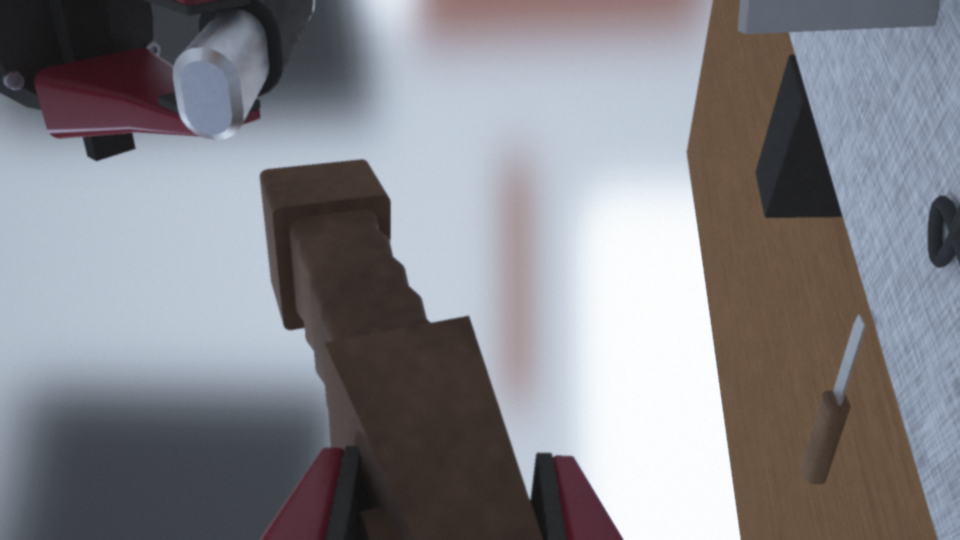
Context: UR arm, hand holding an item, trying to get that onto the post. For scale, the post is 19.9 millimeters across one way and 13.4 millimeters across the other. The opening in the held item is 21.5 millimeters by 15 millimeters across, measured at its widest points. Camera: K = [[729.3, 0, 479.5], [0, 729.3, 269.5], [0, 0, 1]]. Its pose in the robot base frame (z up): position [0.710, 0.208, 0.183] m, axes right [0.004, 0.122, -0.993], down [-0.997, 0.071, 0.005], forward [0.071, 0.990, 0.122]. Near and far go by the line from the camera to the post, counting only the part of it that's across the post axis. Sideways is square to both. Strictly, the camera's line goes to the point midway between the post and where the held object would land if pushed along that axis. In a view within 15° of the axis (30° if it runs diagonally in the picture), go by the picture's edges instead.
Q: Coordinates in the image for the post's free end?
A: (206,98)

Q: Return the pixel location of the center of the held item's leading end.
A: (318,223)

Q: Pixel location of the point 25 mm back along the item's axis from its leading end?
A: (344,285)

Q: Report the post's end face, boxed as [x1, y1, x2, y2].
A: [180, 61, 231, 134]

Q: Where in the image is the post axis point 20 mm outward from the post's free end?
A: (179,138)

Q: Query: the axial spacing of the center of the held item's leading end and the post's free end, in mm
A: 3.8 mm

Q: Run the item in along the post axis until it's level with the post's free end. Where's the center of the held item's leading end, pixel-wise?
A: (320,215)

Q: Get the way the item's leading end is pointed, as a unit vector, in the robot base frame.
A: [0.59, 0.66, 0.46]

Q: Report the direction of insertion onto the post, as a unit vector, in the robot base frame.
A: [0.61, 0.77, 0.16]

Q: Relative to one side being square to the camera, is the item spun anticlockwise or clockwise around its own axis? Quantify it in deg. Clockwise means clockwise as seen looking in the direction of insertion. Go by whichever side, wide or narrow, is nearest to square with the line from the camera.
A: clockwise, 16.4°

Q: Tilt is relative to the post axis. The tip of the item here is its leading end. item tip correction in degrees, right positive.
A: 16.7

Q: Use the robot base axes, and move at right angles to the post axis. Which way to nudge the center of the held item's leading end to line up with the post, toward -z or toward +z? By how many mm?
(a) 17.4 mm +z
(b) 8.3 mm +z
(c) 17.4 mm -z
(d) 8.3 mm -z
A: a

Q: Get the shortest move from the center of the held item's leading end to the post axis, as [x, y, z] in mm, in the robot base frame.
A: [21.4, -20.6, 17.4]

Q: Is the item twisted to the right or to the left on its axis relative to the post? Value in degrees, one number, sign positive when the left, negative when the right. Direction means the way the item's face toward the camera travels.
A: 0.0

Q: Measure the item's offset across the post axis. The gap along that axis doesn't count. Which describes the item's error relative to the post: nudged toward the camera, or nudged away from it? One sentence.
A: It's nudged away from the camera.

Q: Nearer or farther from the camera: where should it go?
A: nearer

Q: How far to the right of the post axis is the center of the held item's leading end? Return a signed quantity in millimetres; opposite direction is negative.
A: 30.8
